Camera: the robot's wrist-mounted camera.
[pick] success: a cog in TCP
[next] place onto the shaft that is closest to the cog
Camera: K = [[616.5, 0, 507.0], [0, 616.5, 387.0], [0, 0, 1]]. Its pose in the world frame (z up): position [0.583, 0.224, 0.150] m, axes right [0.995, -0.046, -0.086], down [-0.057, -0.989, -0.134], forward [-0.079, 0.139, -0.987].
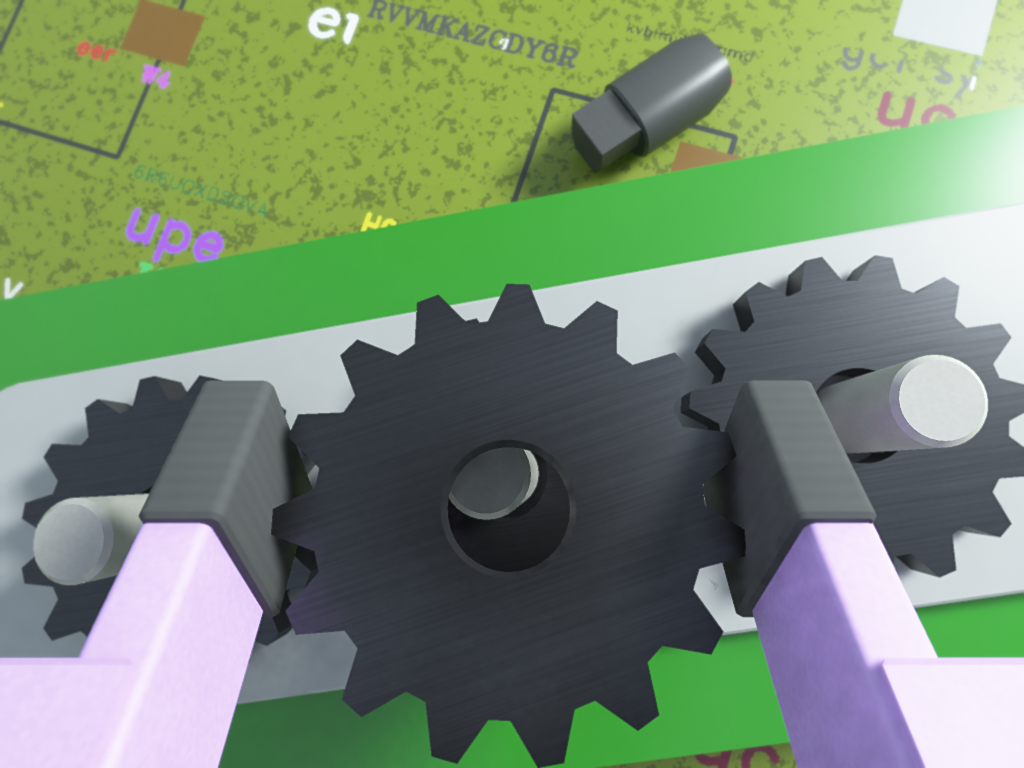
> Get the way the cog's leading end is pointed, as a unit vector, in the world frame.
[-0.08, -0.07, -0.99]
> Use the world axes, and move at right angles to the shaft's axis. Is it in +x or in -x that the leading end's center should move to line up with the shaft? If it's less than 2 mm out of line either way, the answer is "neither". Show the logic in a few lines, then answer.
Move right ≈ -3.7 mm, along [1.00, -0.05, 0.00]
Move down in the image ≈ -4.8 mm, along [-0.05, -1.00, 0.00]
x: -3.7 × 1.0 + -4.8 × -0.05 = -3.5 mm
=> -x
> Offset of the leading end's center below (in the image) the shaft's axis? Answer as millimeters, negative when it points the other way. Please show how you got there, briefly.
Leading end at (508, 508), shaft at (485, 474)
Gap along the axis ≈ 3.4 mm
Pushed straight on, it lands at (510, 507)
Its miss has a component of 32.8 px down in the image
Scale that way ≈ 6.86 px/mm
Offset = 32.8 / 6.86 = 4.8 mm
=> 4.8
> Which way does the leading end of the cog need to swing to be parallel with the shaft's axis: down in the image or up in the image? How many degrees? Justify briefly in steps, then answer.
Leading end at (508, 508)
10 mm back along its center line: (508, 507)
If it were straight, that would be at (502, 513)
The difference has a component of 5.8 px up in the image
At about 8.11 px/mm, that's 5.8 / 8.11 = 0.7 mm
Its tail end leans asin(0.7 / 10) = 4° that way, so its leading end points down in the image
=> up, 4°
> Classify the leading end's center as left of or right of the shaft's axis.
right
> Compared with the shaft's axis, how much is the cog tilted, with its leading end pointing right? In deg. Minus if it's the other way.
-5
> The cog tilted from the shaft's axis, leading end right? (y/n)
no
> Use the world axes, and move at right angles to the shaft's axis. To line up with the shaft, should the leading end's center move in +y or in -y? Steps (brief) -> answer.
Move right ≈ -3.7 mm, along [1.00, -0.05, 0.00]
Move down in the image ≈ -4.8 mm, along [-0.05, -1.00, 0.00]
y: -3.7 × -0.05 + -4.8 × -1.0 = 5.0 mm
=> +y
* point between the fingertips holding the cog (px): (507, 440)
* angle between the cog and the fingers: 57°
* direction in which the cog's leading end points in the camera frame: [0.01, 0.21, 0.98]
